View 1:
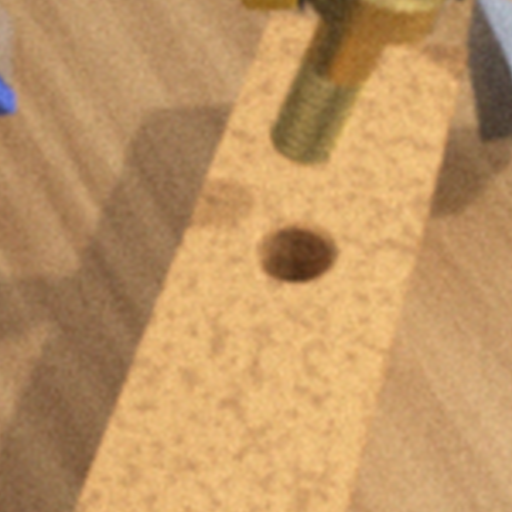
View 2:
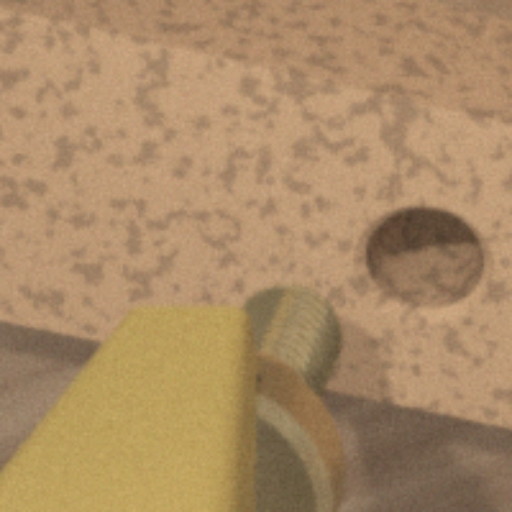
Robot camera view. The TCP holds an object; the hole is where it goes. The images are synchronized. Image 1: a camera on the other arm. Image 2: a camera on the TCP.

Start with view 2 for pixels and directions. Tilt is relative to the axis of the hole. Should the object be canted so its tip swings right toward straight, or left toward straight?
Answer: Left
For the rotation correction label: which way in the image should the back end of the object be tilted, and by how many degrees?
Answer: Right, 4°
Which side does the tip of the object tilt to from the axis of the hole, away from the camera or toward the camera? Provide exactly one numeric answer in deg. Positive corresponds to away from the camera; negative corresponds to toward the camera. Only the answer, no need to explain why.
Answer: +13
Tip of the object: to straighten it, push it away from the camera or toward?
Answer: Toward
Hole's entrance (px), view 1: (294,250)
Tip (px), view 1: (300,143)
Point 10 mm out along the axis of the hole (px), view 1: (300,201)
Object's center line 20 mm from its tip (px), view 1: (351,34)
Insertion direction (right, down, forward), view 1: [0.04, 0.57, 0.82]
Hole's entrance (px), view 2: (423,265)
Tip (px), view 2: (288,334)
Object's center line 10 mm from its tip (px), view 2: (264,379)
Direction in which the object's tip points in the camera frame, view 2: [0.01, -0.20, 0.98]
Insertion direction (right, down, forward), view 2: [0.00, -0.43, 0.90]
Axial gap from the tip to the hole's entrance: 11 mm
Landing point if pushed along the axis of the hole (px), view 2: (309,264)
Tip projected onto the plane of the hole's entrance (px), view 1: (293,198)
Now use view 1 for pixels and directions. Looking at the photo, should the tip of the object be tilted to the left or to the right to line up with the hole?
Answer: To the right.
